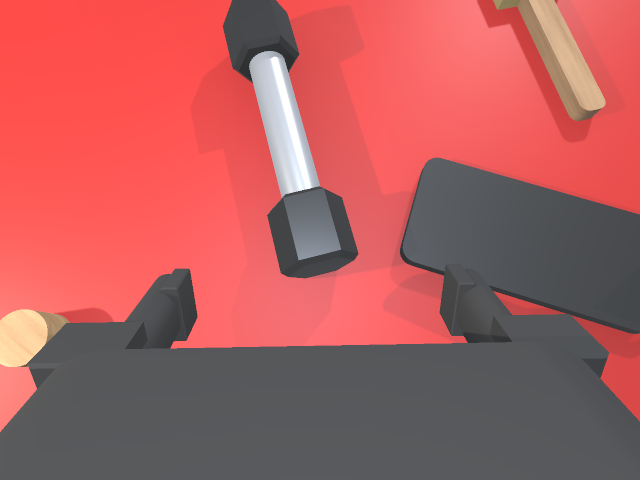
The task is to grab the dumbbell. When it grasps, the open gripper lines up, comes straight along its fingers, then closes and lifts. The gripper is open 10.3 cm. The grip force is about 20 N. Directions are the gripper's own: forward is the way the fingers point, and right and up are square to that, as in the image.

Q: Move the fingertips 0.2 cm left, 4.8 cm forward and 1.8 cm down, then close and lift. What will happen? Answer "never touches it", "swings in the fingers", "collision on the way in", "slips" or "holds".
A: slips
